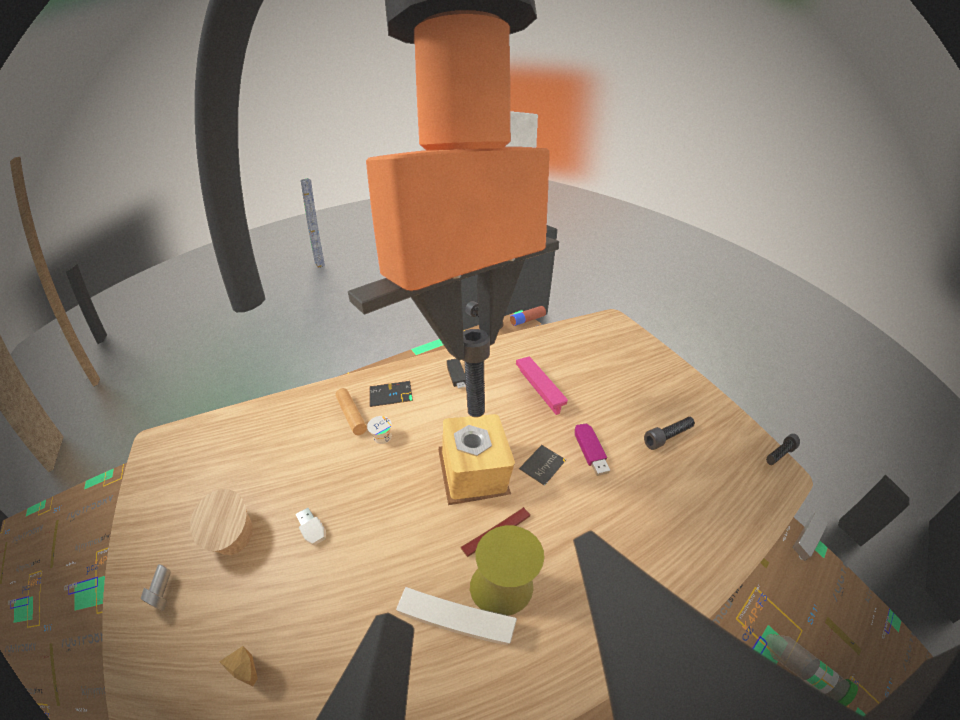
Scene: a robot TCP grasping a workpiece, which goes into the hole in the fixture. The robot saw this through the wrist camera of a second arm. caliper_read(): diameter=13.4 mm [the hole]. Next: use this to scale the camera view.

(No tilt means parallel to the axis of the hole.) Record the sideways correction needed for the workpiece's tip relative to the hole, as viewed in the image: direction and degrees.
Left, 7°
